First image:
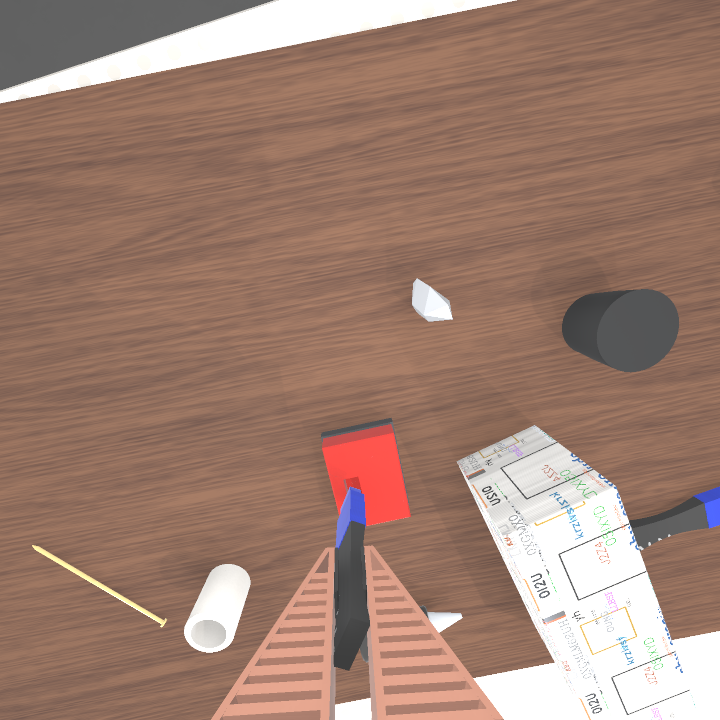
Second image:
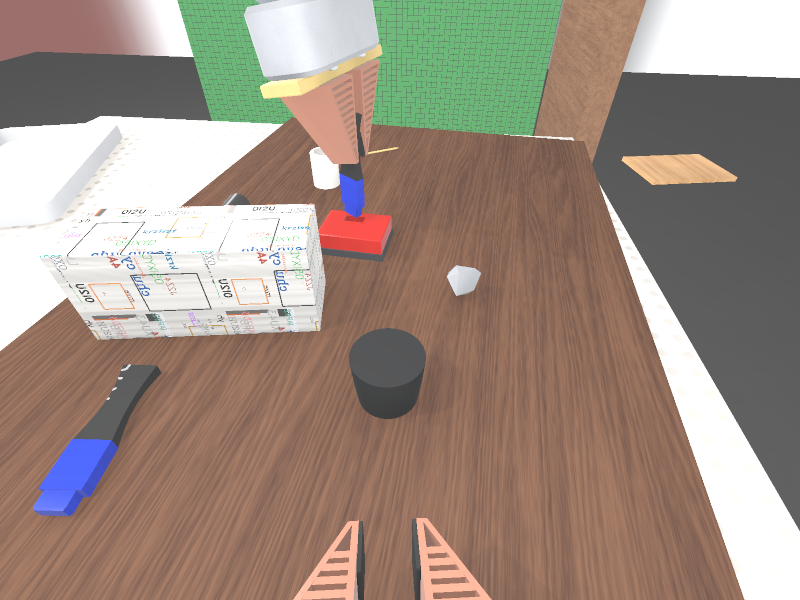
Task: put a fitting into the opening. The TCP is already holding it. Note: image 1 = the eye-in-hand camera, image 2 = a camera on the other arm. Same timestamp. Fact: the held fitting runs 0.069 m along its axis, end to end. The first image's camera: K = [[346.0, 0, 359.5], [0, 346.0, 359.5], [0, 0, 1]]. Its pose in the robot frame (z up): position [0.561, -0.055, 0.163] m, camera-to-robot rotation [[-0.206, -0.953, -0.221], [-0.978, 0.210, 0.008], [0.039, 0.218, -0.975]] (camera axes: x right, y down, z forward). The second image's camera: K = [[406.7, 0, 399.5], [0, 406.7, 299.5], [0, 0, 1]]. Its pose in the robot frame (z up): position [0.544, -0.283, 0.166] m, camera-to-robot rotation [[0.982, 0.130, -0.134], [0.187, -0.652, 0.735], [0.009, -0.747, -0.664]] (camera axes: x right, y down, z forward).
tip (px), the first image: [350, 498]
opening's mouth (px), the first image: [353, 490]
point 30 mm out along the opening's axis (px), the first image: [355, 535]
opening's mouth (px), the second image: [354, 218]
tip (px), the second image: [353, 213]
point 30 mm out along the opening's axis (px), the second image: [351, 179]
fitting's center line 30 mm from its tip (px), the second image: [351, 173]
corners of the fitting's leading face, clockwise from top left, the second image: [345, 212], [350, 209], [361, 215], [355, 217]
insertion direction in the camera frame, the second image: [-0.01, 0.75, 0.66]
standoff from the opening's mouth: 3 mm
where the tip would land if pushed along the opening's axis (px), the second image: [353, 217]
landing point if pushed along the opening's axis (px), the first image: [350, 494]

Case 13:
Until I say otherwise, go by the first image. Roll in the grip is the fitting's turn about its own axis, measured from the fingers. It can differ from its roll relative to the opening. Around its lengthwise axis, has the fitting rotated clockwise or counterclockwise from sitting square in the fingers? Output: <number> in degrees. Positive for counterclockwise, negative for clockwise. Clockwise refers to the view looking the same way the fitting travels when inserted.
-22

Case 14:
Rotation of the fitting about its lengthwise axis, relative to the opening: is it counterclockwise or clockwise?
clockwise

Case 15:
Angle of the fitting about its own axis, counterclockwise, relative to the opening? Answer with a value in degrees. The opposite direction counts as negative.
-33

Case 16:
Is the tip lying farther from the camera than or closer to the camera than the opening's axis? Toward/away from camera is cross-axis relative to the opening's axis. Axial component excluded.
farther

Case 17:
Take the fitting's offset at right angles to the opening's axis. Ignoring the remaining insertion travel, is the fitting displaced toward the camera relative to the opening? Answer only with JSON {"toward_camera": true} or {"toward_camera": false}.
{"toward_camera": false}

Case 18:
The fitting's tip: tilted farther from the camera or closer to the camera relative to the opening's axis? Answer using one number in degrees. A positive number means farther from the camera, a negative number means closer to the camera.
1

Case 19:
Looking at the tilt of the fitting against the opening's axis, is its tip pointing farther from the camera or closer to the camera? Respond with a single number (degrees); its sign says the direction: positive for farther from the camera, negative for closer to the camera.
1
